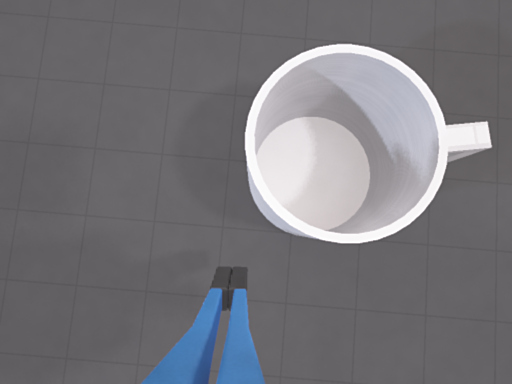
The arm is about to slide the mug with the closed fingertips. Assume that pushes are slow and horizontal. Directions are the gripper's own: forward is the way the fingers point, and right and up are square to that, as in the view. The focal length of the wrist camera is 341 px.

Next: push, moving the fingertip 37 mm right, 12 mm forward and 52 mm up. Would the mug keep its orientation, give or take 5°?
No.

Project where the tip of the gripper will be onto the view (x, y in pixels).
[306, 171]

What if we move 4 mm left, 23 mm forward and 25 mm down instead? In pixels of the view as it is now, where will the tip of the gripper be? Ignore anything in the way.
[227, 302]

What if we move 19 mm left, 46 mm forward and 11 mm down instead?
[206, 266]

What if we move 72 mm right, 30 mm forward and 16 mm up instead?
[359, 232]

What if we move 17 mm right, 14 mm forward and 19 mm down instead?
[264, 300]

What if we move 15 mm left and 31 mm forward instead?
[209, 256]

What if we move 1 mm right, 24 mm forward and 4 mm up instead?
[235, 254]

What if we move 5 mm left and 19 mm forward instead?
[225, 263]
